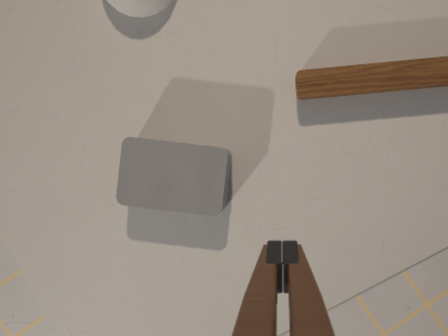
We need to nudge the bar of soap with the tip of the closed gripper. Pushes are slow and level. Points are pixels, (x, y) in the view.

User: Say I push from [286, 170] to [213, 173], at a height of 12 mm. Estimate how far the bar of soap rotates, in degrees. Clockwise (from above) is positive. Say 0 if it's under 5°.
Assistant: 0
